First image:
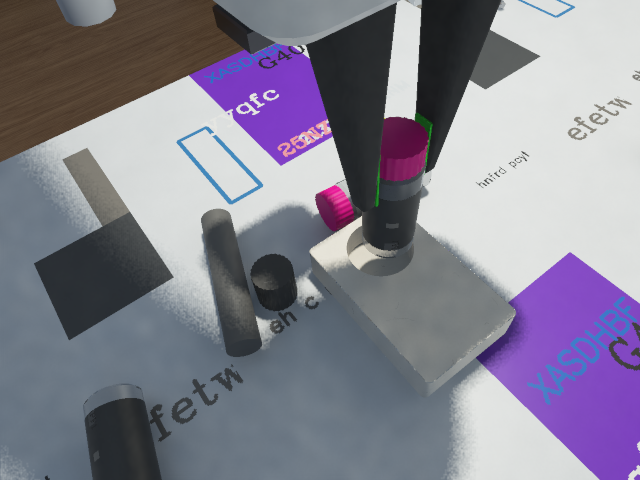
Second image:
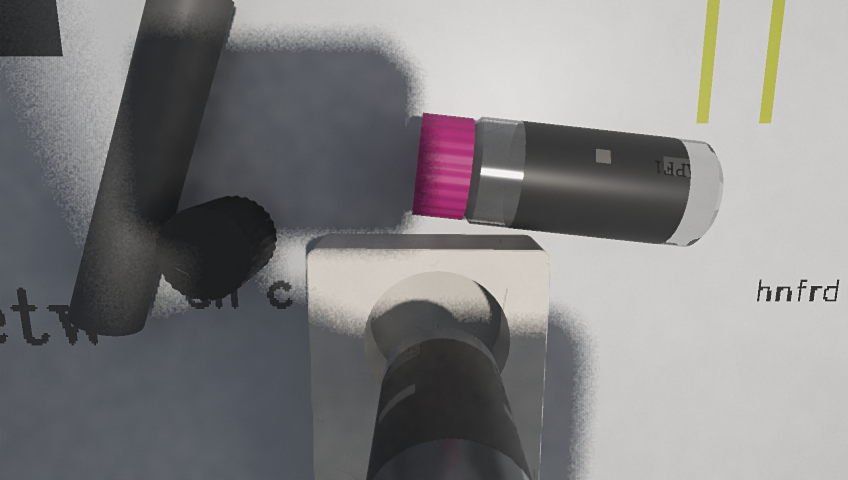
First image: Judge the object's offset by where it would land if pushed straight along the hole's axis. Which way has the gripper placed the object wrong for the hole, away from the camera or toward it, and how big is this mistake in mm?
Toward the camera, 2.4 mm.

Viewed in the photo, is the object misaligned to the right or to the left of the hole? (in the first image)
Right

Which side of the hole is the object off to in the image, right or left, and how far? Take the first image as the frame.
Right, 3.3 mm
